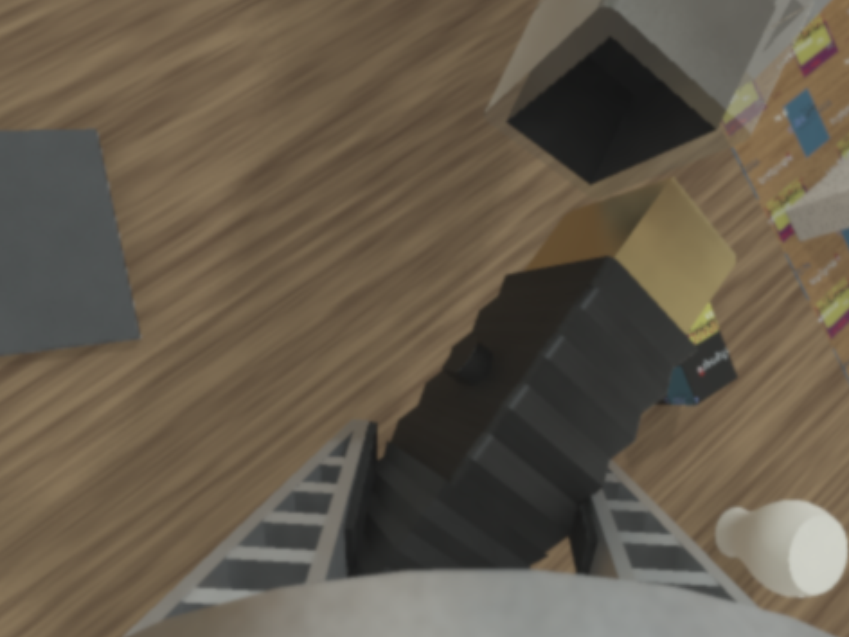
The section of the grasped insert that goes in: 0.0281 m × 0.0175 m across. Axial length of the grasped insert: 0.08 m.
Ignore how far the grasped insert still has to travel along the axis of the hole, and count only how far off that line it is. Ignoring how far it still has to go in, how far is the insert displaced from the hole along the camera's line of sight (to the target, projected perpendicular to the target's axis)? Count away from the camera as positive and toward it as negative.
+20 mm

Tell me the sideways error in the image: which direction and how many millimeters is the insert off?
Right, 14 mm

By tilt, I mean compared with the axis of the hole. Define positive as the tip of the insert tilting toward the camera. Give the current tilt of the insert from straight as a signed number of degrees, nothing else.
-5

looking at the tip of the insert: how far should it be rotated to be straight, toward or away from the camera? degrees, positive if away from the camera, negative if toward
-5°

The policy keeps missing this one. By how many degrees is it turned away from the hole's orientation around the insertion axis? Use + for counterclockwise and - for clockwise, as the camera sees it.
-2°

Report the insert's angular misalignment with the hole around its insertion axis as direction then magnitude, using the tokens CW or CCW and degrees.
CW 2

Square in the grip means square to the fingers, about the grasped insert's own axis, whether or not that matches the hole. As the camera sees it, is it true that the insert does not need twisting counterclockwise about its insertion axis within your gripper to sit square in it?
No

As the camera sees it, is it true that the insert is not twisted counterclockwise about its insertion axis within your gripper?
Yes

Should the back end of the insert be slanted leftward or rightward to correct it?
It should be slanted rightward.

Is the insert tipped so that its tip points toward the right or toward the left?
Its tip points toward the right.
